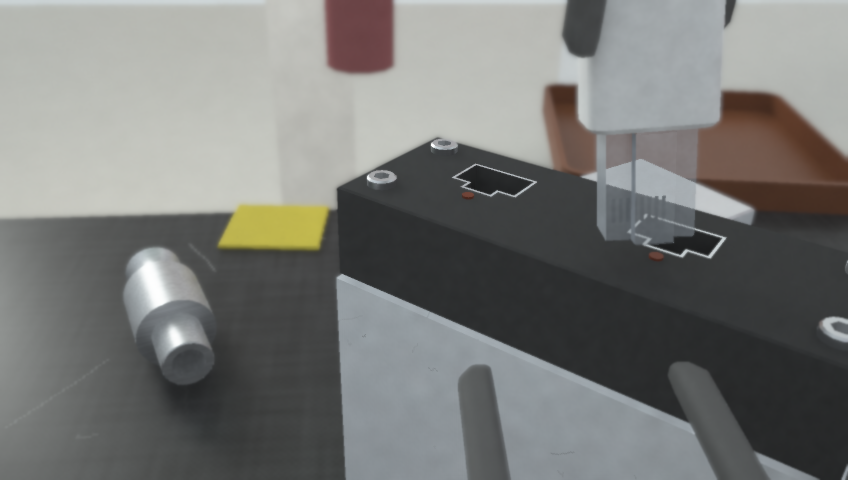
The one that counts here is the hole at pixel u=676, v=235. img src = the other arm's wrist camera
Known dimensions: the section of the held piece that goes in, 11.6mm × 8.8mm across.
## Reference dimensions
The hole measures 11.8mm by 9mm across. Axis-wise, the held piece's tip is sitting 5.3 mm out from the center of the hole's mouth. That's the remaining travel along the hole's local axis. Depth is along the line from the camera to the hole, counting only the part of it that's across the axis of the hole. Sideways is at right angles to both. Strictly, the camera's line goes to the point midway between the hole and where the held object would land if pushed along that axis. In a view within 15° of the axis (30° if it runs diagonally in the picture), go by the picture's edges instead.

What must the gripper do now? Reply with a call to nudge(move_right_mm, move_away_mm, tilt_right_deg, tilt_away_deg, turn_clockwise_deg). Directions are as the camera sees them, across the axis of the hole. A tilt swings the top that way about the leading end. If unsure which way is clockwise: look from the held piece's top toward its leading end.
nudge(4.5, 11.1, 9, -8, 34)
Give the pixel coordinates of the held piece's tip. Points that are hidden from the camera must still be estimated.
(643,231)
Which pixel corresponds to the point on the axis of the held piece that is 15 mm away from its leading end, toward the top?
(645,123)
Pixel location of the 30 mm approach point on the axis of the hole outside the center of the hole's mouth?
(718,36)
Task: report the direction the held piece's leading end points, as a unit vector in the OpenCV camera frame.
[0.08, 0.94, 0.32]
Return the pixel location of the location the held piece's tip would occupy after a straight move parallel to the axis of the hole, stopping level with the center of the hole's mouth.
(637,264)
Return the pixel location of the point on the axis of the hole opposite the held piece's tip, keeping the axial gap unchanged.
(682,204)
